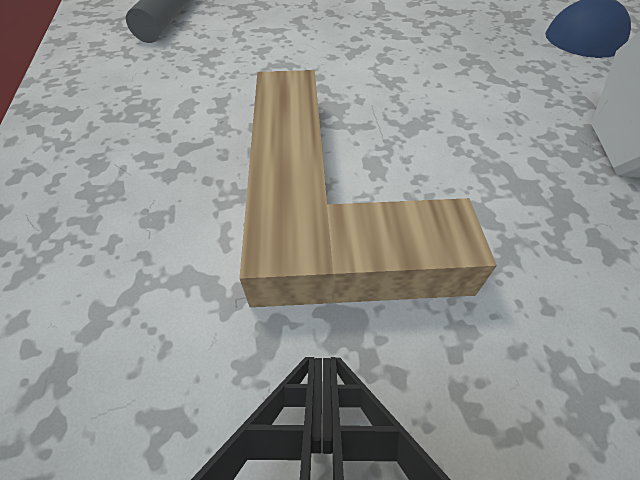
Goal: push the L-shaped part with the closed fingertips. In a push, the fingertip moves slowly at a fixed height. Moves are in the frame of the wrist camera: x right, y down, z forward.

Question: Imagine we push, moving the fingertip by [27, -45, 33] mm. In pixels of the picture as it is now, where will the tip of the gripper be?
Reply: [392, 215]

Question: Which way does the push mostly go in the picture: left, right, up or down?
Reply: up

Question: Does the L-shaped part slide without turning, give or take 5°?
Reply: No.

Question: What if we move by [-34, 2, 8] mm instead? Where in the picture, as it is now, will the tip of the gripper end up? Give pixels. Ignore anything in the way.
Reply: [210, 359]

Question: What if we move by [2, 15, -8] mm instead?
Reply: [329, 431]
